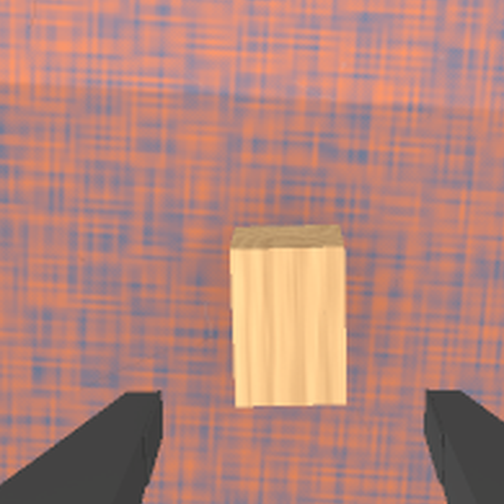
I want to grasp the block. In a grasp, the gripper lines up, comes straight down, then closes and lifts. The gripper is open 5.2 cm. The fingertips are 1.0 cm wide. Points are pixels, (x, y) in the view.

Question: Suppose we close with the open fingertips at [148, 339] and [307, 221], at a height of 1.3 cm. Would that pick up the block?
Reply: No.
